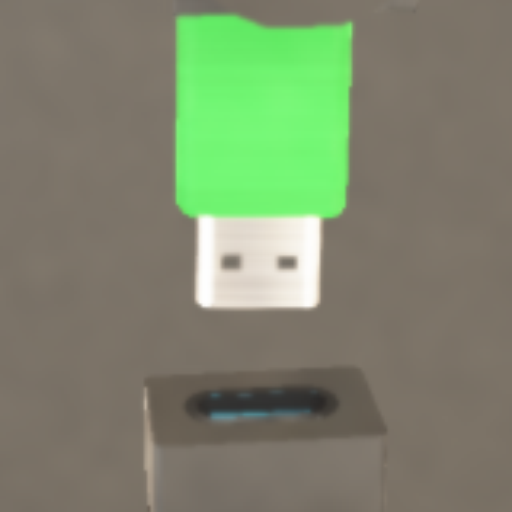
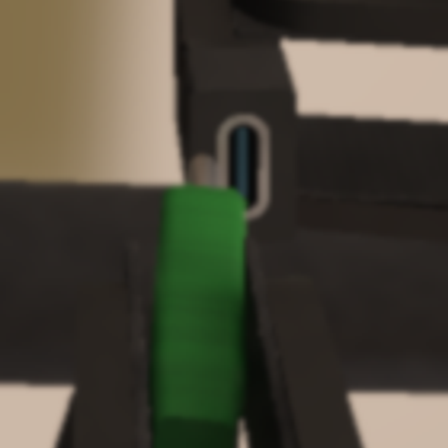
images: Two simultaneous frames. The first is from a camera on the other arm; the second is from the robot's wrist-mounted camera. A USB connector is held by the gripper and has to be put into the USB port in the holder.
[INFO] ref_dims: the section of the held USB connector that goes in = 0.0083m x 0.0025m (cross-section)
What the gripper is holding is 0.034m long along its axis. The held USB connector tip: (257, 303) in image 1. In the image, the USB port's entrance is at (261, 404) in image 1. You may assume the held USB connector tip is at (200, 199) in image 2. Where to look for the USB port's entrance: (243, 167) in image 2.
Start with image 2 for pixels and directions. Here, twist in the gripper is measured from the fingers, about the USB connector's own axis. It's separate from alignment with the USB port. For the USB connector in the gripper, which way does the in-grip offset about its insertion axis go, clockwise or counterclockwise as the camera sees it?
clockwise

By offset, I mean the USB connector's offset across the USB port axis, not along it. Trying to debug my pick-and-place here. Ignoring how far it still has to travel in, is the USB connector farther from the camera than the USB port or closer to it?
Closer

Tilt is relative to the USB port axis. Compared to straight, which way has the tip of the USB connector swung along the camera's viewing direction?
Away from the camera

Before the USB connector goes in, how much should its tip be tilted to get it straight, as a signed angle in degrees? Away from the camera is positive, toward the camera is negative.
-3°

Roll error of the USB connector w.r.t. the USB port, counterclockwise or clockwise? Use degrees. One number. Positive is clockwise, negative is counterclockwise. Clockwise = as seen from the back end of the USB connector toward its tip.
+5

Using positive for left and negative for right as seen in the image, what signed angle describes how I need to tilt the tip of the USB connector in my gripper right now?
5°

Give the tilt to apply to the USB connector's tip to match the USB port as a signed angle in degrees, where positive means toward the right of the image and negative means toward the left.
-5°
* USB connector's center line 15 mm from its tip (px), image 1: (261, 86)
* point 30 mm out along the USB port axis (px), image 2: (292, 398)
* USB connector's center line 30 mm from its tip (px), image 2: (192, 437)
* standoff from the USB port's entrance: 5.3 mm
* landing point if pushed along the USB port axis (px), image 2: (195, 165)
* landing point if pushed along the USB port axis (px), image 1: (257, 374)
